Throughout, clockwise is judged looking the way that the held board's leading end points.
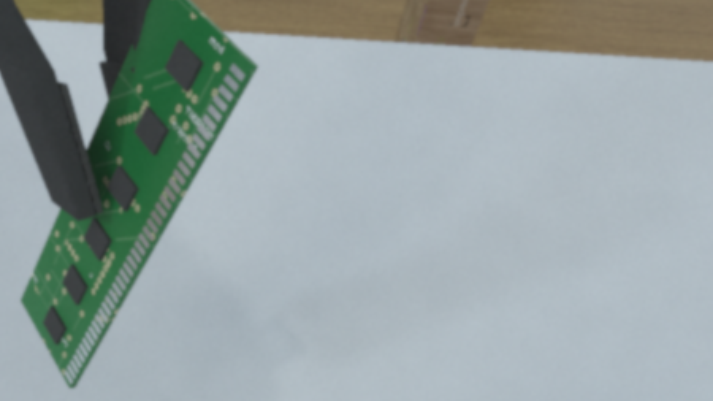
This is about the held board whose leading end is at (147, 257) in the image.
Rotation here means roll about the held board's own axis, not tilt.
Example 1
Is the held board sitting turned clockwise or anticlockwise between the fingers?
anticlockwise

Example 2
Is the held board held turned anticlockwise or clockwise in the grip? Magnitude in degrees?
27° anticlockwise
